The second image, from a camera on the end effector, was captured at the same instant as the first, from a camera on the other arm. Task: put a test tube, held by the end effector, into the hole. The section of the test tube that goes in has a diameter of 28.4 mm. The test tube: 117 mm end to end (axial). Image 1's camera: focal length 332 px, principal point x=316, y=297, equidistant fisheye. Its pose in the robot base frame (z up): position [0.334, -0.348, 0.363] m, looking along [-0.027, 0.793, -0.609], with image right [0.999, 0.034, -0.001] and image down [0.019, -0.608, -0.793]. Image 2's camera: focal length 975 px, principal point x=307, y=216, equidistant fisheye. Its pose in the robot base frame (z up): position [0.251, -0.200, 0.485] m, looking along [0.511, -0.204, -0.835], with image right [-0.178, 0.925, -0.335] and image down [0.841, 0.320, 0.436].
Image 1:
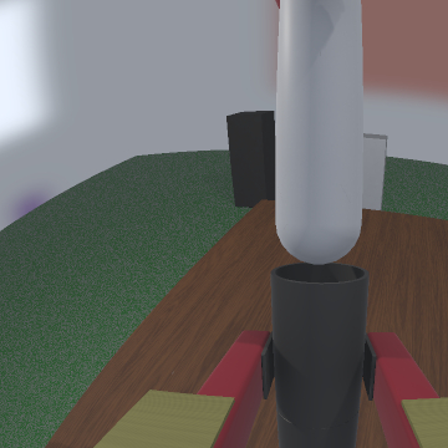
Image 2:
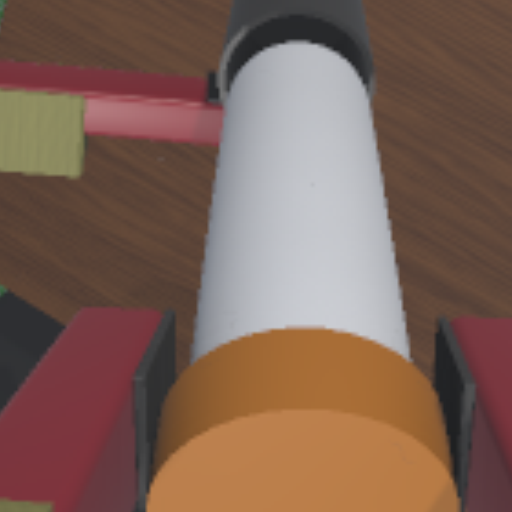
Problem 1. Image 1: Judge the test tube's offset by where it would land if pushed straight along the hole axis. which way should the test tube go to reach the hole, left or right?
right

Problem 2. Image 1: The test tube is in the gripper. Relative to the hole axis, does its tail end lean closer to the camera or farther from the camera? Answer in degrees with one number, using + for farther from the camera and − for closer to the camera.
0

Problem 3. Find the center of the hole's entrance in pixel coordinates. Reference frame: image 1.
x=319, y=271

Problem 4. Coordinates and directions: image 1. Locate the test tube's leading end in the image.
x=318, y=262

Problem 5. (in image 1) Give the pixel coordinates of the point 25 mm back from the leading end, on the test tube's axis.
x=318, y=188

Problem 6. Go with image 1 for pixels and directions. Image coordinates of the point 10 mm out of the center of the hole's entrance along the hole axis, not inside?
x=320, y=242

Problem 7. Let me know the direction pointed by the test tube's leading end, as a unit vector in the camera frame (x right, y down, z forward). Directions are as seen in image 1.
[-0.01, 0.96, 0.29]

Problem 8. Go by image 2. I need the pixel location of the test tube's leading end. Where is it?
x=297, y=85

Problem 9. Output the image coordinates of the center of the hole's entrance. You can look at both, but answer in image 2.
x=296, y=82

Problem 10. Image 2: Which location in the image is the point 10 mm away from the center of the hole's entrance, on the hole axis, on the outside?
x=296, y=102

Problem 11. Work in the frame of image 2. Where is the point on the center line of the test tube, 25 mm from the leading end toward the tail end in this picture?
x=297, y=139

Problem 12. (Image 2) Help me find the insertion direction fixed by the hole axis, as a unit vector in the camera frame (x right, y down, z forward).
[-0.01, -0.52, 0.85]

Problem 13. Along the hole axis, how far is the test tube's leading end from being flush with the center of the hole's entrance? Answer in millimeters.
2.9 mm

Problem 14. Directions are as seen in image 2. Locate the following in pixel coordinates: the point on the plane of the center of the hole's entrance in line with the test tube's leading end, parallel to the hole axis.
x=297, y=80

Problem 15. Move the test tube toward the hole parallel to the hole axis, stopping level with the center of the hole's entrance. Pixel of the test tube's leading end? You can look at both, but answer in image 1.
x=318, y=271
